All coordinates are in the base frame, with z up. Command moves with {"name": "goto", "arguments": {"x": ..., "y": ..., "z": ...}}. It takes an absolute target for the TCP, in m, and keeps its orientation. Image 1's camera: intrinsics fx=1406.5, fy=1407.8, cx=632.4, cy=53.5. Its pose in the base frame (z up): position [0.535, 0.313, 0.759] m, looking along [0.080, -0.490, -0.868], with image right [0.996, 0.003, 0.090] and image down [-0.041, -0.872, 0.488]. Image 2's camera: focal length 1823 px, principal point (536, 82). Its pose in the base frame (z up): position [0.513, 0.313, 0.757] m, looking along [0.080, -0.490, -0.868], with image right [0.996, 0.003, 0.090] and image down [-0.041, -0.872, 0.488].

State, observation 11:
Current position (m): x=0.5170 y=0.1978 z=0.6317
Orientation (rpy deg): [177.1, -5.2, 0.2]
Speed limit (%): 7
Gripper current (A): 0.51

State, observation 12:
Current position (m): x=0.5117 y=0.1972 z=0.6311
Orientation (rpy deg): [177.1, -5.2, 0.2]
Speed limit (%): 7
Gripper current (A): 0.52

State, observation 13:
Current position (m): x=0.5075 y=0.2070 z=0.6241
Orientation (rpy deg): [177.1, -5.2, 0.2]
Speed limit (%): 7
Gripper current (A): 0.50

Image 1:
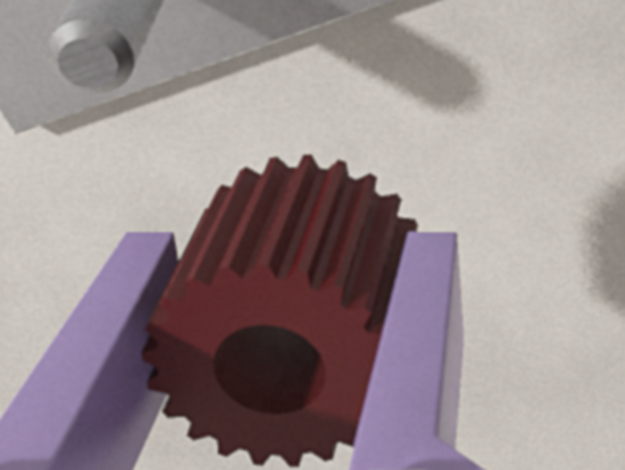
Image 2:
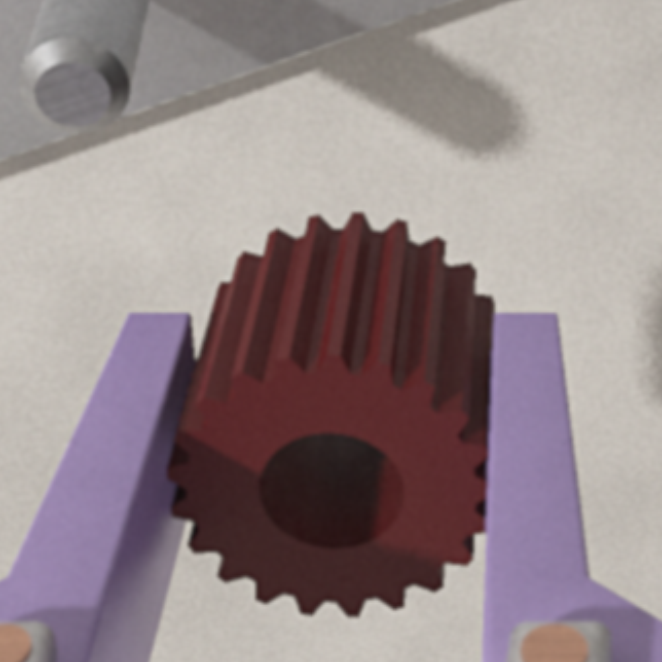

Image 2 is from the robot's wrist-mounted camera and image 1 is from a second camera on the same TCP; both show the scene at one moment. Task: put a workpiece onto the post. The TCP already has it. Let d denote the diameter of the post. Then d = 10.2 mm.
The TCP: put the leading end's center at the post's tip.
{"name": "goto", "arguments": {"x": 0.4826, "y": 0.2301, "z": 0.6157}}
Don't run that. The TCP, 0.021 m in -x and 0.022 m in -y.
{"name": "goto", "arguments": {"x": 0.4865, "y": 0.1850, "z": 0.6241}}
